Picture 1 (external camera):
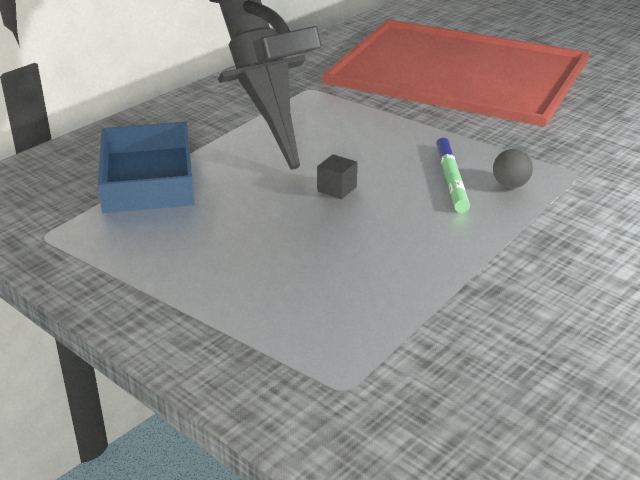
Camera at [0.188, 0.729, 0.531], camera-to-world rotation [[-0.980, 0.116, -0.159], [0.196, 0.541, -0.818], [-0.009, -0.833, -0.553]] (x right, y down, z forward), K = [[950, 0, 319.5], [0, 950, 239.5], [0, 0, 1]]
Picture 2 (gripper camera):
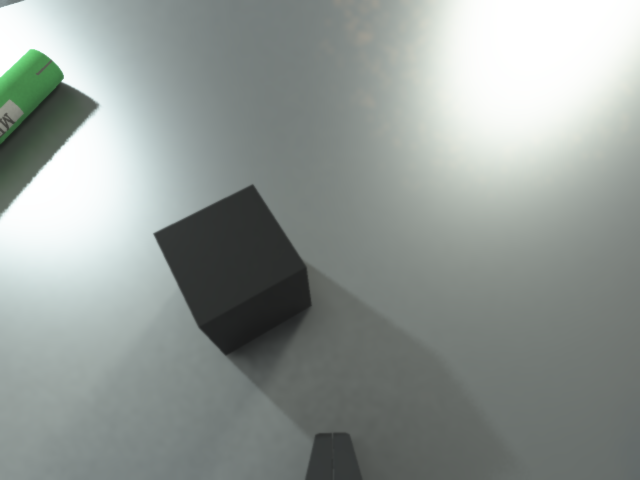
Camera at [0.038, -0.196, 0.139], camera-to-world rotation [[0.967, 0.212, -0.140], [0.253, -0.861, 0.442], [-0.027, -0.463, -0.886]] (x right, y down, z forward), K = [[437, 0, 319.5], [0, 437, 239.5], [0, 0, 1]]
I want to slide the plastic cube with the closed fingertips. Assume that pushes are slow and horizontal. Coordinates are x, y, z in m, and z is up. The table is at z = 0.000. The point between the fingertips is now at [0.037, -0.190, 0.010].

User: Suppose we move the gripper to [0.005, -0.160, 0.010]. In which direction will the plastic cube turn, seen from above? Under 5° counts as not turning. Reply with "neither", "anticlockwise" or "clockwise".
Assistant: neither
